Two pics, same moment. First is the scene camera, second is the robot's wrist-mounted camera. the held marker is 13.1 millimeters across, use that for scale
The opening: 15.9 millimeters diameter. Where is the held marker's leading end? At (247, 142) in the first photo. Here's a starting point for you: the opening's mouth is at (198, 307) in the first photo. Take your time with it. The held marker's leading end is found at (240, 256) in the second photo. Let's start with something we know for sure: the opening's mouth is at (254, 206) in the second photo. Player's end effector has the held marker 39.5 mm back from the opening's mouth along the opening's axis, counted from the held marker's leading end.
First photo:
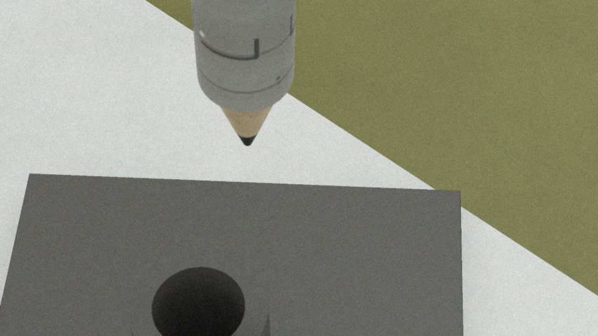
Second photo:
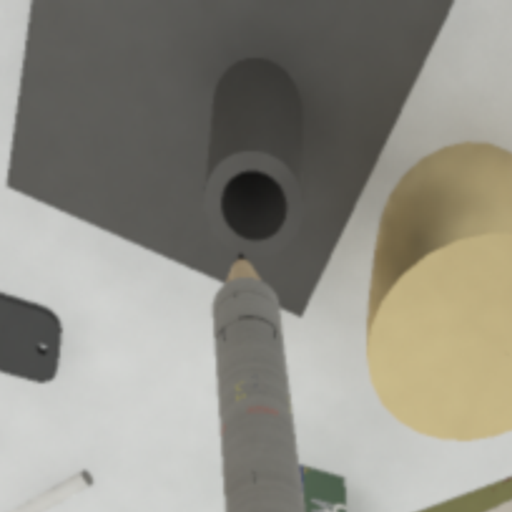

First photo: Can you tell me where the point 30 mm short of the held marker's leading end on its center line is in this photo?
(244, 16)
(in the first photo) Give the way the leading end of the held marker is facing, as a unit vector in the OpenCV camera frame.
[-0.02, 0.51, 0.86]
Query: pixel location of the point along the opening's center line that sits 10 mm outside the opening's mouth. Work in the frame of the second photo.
(253, 230)
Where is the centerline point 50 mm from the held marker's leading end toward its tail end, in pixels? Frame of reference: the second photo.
(256, 423)
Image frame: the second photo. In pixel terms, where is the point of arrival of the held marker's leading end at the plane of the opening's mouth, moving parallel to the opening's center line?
(245, 154)
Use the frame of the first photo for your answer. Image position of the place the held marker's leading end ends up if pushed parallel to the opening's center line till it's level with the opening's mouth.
(257, 279)
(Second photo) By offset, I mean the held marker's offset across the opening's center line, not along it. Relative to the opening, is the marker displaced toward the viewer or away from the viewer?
Toward the viewer
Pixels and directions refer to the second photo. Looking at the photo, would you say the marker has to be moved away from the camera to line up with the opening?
Yes
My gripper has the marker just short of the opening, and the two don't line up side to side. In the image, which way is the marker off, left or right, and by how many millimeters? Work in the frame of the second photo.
Left, 2 mm
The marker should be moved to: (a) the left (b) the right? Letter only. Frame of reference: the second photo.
b
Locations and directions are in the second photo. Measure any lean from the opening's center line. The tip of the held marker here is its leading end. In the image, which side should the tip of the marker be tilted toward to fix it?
Right
